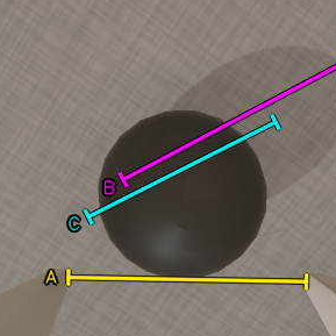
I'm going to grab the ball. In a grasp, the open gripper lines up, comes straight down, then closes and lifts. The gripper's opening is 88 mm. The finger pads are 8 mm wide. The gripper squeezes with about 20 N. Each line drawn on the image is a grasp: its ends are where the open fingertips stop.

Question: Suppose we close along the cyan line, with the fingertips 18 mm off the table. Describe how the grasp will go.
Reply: It's held firmly, and lifts cleanly.
